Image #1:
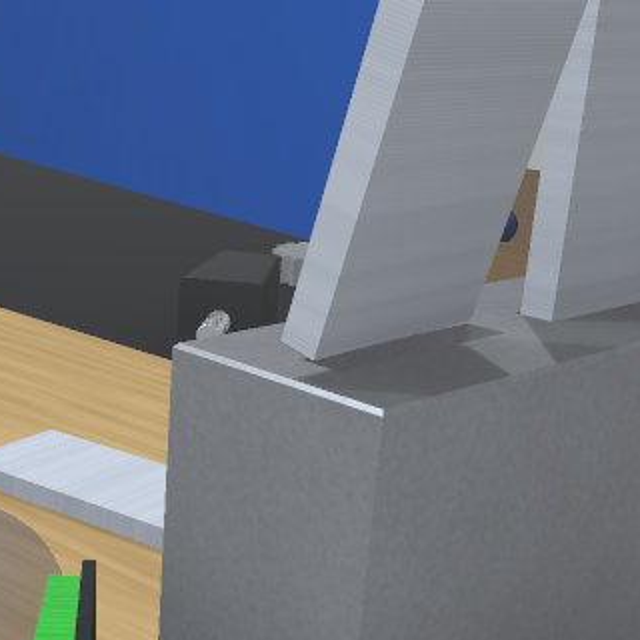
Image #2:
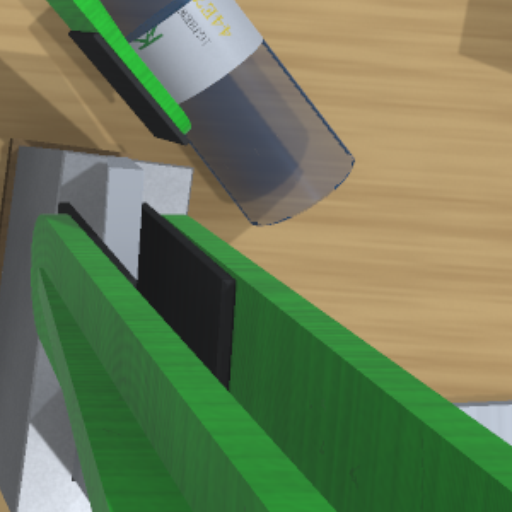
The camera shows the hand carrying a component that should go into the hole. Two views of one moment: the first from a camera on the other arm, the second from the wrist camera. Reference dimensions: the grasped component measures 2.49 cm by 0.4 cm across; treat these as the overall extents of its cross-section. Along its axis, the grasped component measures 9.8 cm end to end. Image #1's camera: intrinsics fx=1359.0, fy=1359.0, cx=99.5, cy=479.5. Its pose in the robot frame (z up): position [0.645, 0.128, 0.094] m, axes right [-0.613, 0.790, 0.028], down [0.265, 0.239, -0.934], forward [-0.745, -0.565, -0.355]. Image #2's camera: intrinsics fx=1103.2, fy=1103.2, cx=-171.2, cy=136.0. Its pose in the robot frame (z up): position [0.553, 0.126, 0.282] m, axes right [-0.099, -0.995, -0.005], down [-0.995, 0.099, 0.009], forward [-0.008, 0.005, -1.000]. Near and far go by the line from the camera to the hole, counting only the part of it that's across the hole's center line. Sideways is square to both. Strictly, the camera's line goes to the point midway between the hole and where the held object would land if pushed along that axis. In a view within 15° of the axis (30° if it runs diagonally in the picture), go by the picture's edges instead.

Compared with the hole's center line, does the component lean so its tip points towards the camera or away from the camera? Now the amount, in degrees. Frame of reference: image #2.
13° away
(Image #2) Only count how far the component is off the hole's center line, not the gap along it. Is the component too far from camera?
No
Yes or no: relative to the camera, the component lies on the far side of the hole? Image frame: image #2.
No
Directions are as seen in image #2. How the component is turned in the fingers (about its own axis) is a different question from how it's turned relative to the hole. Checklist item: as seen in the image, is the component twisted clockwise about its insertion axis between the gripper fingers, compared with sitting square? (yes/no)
Yes
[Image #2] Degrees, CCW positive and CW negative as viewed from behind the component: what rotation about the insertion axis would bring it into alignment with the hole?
-4°
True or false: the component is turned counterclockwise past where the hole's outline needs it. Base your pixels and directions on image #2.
True
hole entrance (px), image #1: (407, 345)
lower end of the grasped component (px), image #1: (380, 331)
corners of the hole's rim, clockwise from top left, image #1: (300, 359), (467, 323), (505, 332), (338, 371)
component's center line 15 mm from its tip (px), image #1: (430, 181)
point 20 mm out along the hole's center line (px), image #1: (430, 140)
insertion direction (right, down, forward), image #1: [-0.03, 0.93, 0.36]
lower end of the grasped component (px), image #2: (113, 219)
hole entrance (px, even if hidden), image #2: (114, 251)
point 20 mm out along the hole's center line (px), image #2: (141, 263)
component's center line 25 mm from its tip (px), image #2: (114, 228)
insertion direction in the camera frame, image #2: [0.00, -0.01, 1.00]
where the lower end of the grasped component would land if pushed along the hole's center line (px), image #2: (110, 217)
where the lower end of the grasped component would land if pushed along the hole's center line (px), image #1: (377, 359)
